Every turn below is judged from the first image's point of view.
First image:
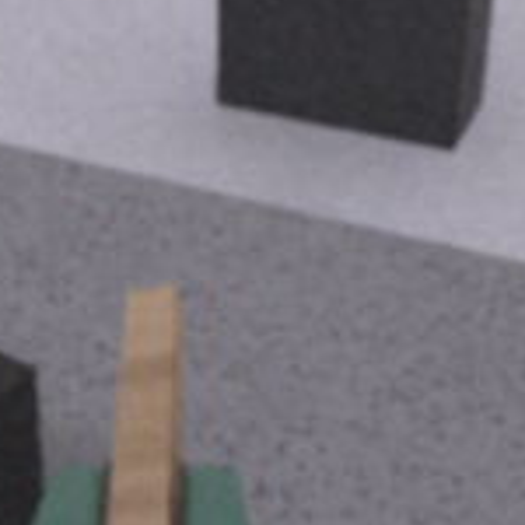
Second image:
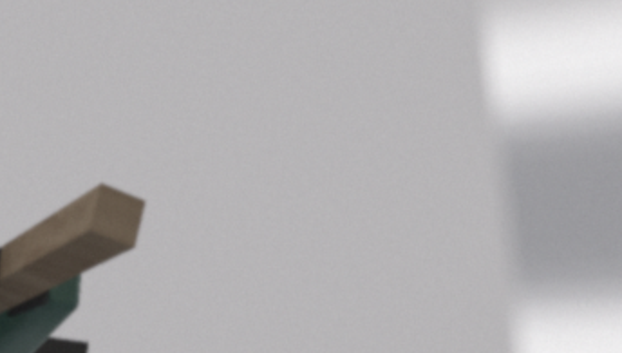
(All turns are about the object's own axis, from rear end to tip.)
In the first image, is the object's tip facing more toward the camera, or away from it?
Away
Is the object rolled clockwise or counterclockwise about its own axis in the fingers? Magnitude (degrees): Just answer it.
Counterclockwise, 11 degrees
